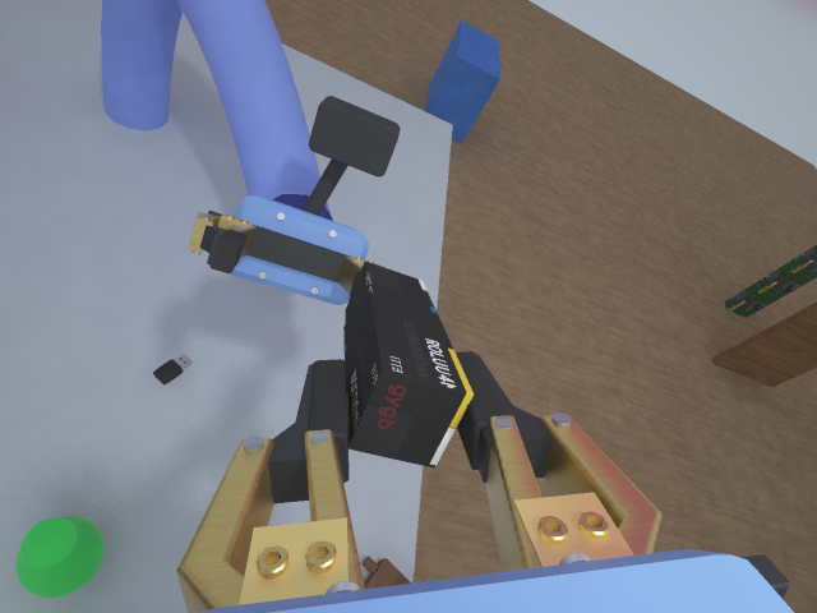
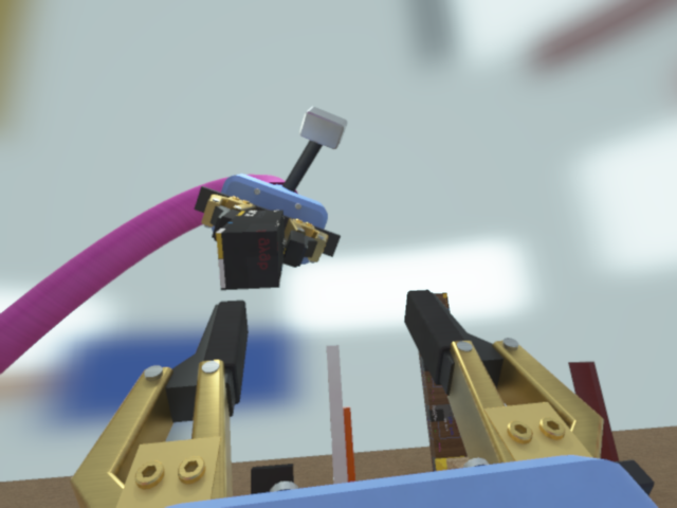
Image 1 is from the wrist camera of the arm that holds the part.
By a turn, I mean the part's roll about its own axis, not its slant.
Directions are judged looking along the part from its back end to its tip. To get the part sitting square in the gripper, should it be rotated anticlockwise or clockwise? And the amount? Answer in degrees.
anticlockwise, 22°
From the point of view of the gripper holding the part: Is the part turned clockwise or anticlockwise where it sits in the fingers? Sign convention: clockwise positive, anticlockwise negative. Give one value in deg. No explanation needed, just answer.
22
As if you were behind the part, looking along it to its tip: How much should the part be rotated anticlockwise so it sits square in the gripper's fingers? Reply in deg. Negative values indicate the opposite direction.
22
